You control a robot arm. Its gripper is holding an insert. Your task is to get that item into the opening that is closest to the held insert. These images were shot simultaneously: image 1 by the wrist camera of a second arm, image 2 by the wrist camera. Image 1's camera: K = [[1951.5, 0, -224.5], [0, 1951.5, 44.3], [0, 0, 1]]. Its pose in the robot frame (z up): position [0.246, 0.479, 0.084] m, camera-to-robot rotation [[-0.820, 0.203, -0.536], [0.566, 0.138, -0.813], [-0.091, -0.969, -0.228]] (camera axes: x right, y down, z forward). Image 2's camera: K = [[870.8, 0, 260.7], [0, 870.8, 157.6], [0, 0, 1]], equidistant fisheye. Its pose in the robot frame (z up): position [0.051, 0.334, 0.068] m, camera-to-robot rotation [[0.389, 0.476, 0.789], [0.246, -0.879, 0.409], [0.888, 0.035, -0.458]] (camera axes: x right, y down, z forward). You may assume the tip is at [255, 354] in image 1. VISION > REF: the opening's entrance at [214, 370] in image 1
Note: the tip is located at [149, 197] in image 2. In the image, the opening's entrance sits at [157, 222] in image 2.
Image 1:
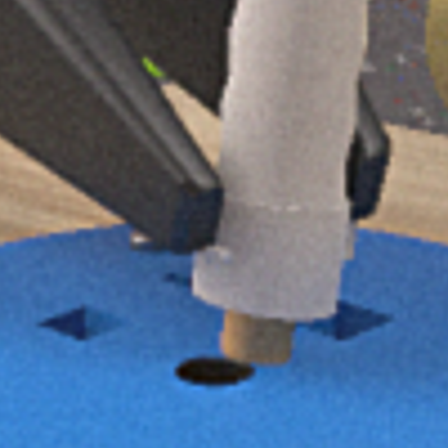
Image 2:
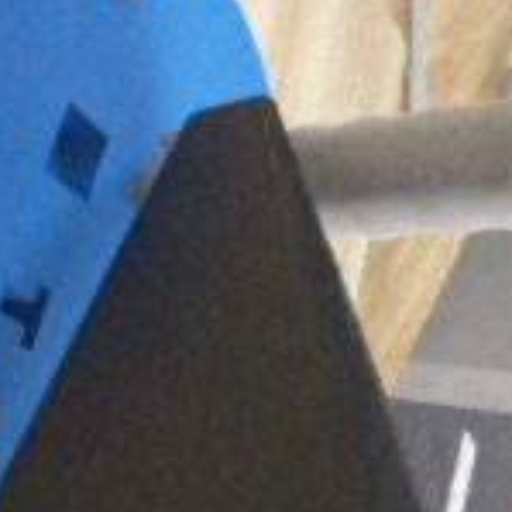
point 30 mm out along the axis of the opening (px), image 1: [200, 42]
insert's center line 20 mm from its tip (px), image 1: [285, 135]
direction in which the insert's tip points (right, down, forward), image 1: [-0.09, 0.98, 0.16]
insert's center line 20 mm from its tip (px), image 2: [300, 183]
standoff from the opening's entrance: 1 mm
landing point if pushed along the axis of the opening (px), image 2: [143, 197]
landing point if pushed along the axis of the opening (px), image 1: [255, 362]
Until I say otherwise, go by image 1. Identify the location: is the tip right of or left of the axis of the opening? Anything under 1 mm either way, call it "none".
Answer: right
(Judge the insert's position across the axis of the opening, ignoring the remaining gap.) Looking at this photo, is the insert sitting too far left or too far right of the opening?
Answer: It's sitting too far right.
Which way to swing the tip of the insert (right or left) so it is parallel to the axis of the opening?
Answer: right
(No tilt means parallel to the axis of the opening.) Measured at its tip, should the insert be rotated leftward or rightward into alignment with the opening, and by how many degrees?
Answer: Rightward, 9°
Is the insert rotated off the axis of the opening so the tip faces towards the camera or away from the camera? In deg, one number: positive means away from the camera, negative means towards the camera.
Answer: -6
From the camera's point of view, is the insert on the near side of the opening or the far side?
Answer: The far side.
